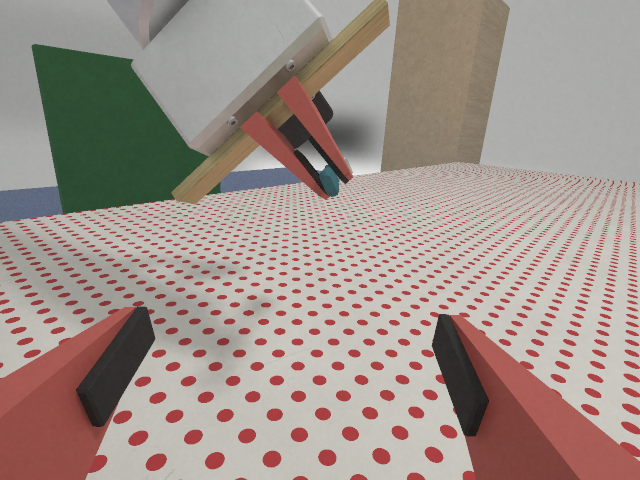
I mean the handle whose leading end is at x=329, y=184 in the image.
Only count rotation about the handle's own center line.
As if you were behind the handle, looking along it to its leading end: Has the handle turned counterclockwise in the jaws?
Yes
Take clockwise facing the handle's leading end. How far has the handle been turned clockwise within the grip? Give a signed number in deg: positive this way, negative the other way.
15
